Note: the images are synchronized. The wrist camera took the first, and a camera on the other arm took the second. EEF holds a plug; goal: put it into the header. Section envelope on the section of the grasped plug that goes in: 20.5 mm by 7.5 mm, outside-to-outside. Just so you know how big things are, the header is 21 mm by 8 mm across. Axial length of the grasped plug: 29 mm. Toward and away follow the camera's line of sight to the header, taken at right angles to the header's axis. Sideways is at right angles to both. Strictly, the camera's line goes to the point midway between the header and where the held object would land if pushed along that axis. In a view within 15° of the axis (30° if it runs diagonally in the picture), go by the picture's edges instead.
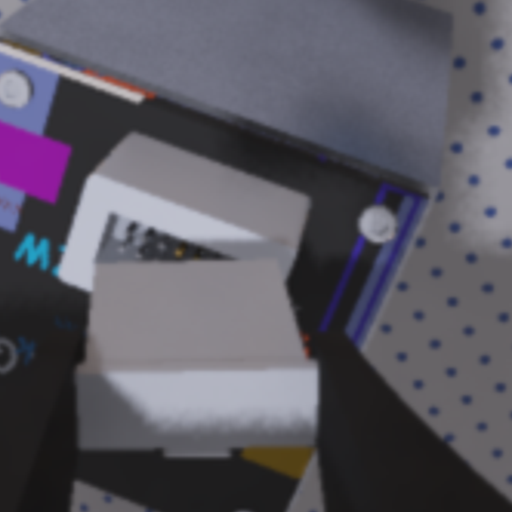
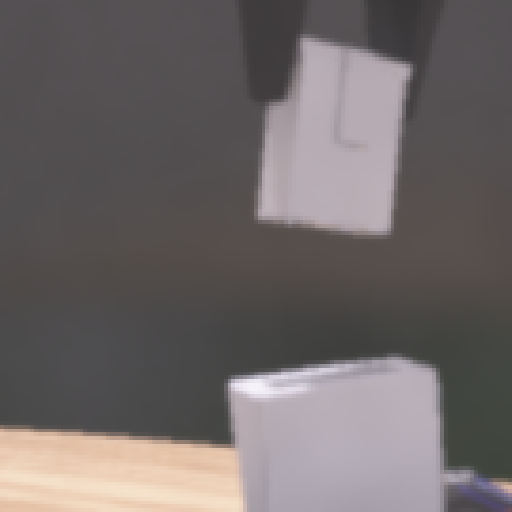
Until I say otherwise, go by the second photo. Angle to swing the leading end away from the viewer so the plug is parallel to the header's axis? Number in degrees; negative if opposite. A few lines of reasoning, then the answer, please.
If it were straight, the plug would be seen about 88° from end-on
It's seen about 94° from end-on
Its tail end leans 94 - 88 = 6° away from the viewer, so its leading end points toward the viewer
Final answer: 6
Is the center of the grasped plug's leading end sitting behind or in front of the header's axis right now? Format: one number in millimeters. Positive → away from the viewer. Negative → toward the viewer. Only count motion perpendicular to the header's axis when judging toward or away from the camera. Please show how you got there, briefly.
The second photo: leading end at (324, 226), header at (331, 375)
The first photo: leading end at (185, 290), header at (173, 264)
Let g be the gap along the axis, d the offset away from the second photo's camera, and s the offset to the right in the second photo
s ≈ 1.1 mm
In the second photo it looks 24.5 mm out along the axis: 0.99 g + 0.17 d = 24.5
In the first photo it looks 2.0 mm out along the axis: 0.38 g - 0.91 d + 0.18 s = 2.0
Solving: g = 23.4 mm, d = 7.8 mm
Final answer: 7.8
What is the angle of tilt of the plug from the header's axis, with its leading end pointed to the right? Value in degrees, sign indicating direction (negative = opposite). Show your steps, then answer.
Leading end at (324, 226)
20 mm back along its center line: (336, 106)
If it were straight, that would be at (313, 104)
The difference has a component of 23.3 px to the right
At about 6.46 px/mm, that's 23.3 / 6.46 = 3.6 mm
Its tail end leans asin(3.6 / 20) = 10° that way, so its leading end points to the left
Final answer: -10
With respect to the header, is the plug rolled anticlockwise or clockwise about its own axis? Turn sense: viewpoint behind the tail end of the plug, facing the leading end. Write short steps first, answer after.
Across its leading end, its midline runs from (272, 218) to (373, 233)
Matched to the header, that would run from (262, 219) to (384, 233)
So it's rolled about 19° anticlockwise
Final answer: anticlockwise
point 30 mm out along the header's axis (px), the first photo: (124, 354)
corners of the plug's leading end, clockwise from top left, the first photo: (94, 262), (276, 258), (274, 319), (96, 322)
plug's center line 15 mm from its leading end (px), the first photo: (190, 346)
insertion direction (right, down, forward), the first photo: [0.24, -0.39, 0.89]
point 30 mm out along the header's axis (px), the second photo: (313, 186)
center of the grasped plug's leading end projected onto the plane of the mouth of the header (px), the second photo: (337, 367)
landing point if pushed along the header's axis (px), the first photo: (216, 227)
